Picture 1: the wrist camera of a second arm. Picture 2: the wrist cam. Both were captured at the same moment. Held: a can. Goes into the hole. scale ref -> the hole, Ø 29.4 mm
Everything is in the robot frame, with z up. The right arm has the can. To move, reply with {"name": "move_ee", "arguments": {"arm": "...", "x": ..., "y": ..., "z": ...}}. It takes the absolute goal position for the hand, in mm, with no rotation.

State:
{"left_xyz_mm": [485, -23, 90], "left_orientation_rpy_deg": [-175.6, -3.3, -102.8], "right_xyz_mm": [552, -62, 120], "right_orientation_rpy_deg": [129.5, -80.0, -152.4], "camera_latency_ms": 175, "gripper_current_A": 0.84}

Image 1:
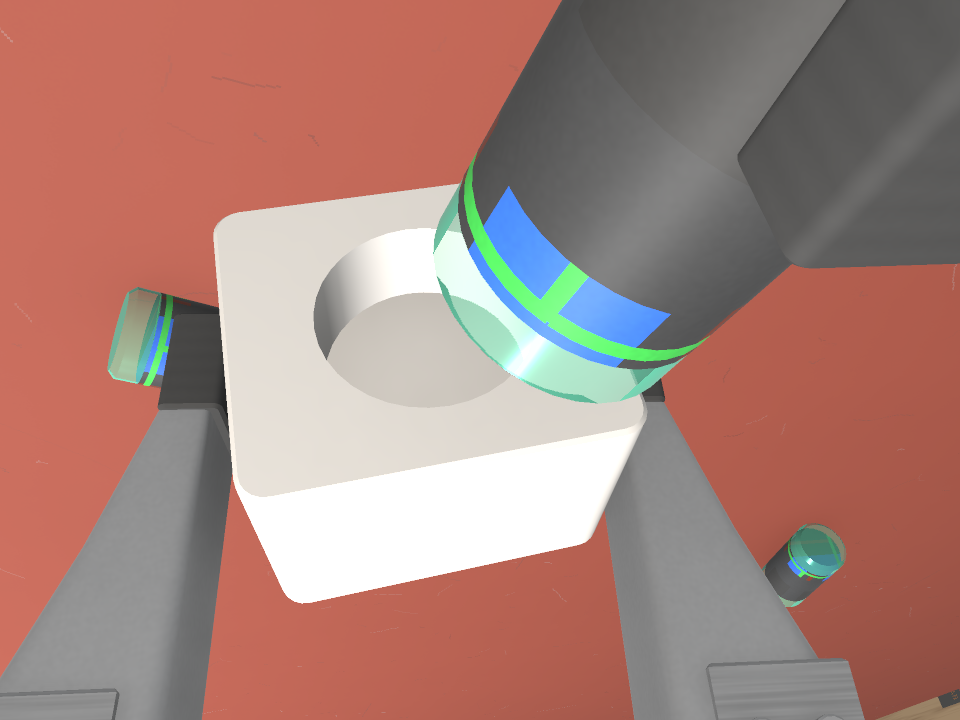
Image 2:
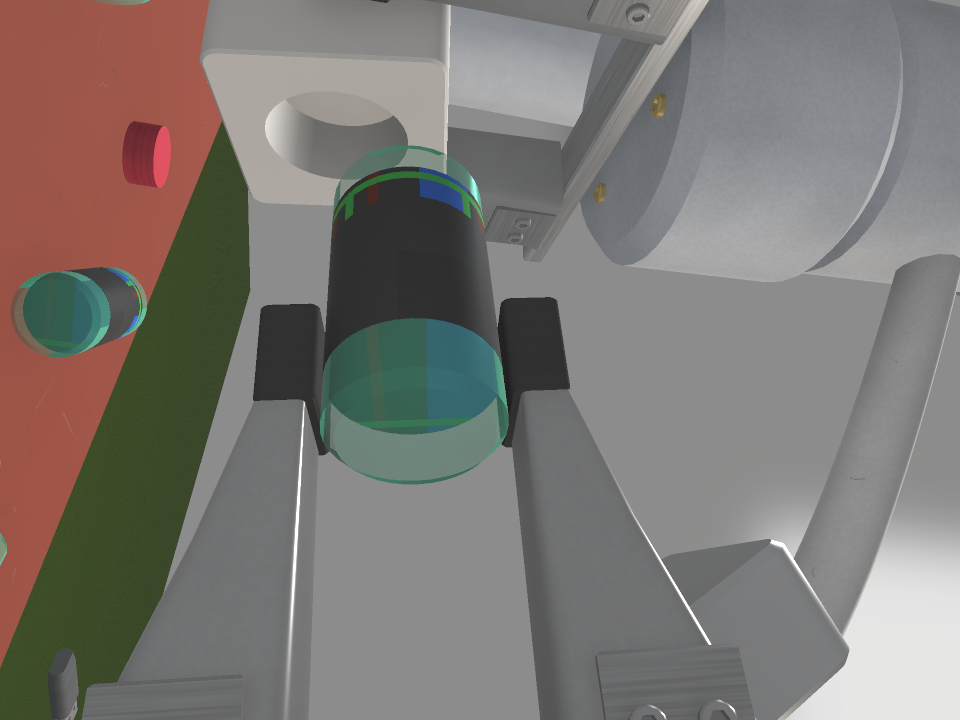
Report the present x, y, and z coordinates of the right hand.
[552, -62, 120]
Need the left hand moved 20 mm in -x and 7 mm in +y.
{"name": "move_ee", "arguments": {"arm": "left", "x": 465, "y": -16, "z": 90}}
